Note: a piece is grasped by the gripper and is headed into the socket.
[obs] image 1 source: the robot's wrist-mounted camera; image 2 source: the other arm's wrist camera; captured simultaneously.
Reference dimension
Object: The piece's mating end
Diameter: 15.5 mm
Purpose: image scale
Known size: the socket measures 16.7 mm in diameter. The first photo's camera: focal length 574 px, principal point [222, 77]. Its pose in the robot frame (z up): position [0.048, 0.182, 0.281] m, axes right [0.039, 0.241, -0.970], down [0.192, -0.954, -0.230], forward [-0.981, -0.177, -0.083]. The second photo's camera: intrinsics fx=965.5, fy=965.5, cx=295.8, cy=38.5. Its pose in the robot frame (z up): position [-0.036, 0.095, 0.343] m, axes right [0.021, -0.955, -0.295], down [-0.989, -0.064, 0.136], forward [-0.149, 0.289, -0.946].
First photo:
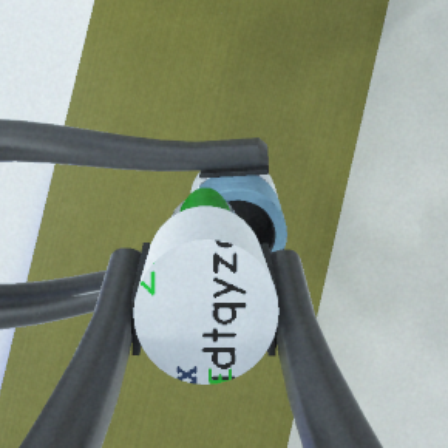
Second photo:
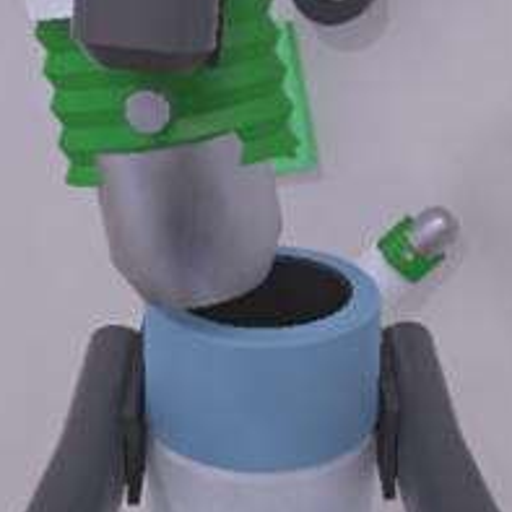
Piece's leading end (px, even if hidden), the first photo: [204, 225]
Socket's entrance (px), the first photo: [237, 236]
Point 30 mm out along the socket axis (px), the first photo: [245, 313]
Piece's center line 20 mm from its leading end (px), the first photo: [204, 253]
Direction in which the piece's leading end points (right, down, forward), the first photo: [-0.04, 0.00, 1.00]
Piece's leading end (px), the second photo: [205, 280]
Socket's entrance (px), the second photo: [263, 287]
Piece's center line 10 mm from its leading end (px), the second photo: [184, 173]
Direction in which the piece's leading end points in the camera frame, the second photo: [0.17, 0.98, 0.14]
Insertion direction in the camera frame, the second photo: [-0.02, 0.99, 0.16]
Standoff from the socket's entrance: 3.9 mm
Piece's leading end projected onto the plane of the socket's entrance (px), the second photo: [205, 320]
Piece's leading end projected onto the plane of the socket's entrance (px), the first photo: [204, 218]

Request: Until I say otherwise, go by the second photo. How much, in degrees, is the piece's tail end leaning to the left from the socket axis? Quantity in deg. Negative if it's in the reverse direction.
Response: +11

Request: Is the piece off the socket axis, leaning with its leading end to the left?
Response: No

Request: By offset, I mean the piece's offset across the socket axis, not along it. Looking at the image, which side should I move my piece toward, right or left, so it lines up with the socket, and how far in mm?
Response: Right, 5.4 mm

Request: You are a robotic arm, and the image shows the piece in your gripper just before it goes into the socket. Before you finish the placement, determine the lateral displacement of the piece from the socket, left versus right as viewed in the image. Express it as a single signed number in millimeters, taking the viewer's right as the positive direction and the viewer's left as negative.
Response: -5.4 mm

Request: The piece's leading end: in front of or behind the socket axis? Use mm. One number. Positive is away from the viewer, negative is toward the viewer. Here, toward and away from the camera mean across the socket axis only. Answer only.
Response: -7.0

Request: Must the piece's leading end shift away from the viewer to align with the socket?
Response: Yes
